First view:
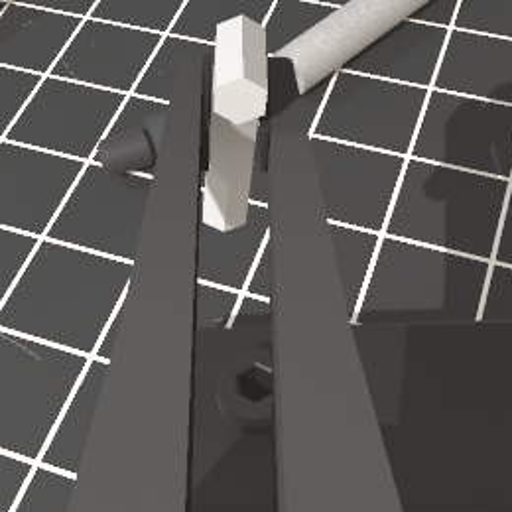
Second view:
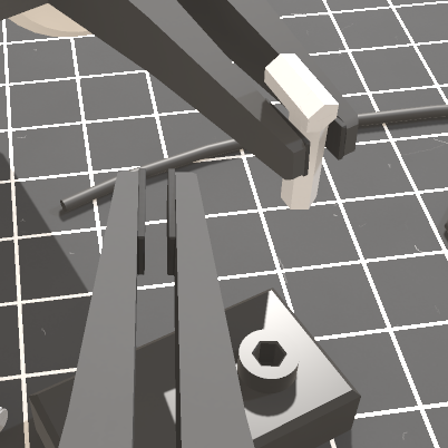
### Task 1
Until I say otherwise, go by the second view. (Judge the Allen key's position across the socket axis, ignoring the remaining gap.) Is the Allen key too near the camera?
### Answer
No
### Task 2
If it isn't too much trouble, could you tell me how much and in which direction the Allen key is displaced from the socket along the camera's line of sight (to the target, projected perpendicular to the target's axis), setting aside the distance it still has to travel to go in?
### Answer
2.7 mm away from the camera
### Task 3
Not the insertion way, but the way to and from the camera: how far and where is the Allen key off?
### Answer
2.7 mm too far from the camera
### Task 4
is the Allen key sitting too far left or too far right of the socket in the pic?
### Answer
too far right
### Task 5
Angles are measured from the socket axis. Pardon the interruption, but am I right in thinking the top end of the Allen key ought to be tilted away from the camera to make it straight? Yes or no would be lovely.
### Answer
Yes
